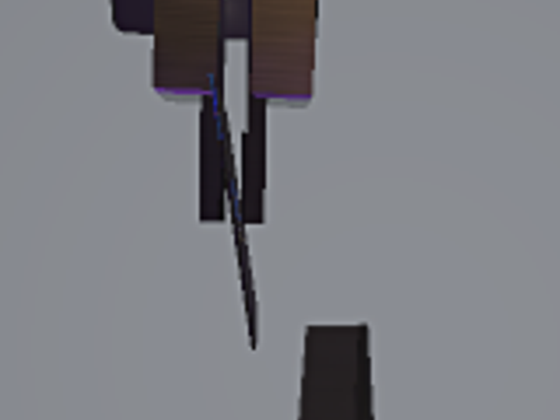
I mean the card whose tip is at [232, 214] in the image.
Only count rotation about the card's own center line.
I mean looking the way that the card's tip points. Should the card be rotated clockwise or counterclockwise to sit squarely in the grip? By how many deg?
counterclockwise, 10 degrees
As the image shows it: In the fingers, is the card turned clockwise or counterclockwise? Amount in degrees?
counterclockwise, 10 degrees
